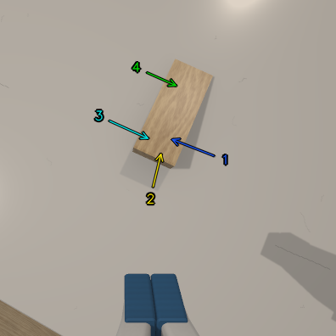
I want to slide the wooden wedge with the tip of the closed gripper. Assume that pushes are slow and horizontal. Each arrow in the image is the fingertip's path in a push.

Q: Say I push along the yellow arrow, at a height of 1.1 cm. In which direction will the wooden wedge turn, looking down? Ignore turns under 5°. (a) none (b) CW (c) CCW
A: a
